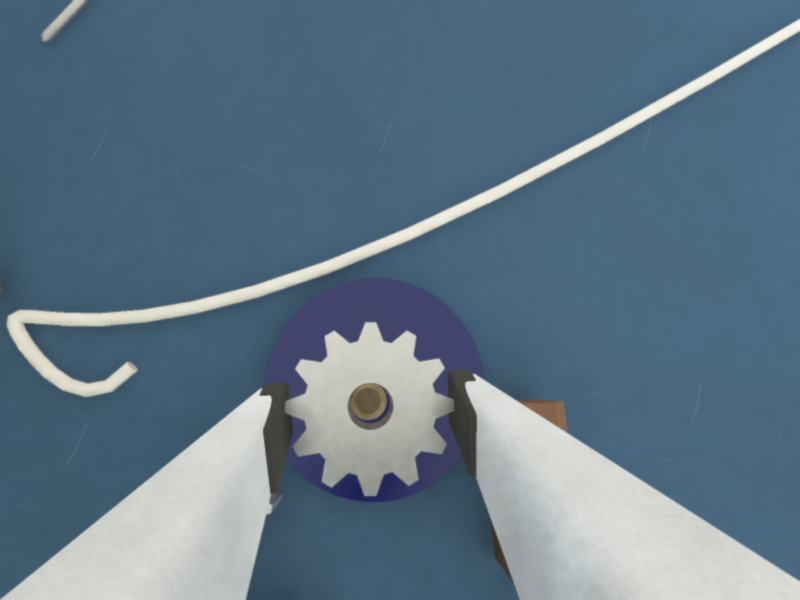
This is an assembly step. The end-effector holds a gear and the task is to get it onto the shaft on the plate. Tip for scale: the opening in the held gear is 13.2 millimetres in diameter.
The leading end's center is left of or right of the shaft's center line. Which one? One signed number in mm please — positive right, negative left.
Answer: 0.9
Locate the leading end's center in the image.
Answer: (370, 403)
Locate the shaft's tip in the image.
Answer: (367, 400)
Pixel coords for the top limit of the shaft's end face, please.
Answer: (368, 387)
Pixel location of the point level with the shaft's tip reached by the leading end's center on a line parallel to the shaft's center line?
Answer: (370, 403)
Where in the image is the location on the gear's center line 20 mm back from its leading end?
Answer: (370, 405)
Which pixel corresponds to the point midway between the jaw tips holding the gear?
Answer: (370, 402)
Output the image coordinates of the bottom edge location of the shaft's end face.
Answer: (367, 414)
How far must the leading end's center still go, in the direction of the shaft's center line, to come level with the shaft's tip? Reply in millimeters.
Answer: Hard to tell when looking along the axis: about 0 to 7 mm. A side view would help.
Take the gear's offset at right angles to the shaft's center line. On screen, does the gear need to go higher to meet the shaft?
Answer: Yes
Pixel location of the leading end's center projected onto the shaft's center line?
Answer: (367, 401)
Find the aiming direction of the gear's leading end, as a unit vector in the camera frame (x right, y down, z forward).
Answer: [-0.06, 0.19, 0.98]
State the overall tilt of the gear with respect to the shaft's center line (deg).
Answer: 0°
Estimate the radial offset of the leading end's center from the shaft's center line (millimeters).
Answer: 1.1 mm
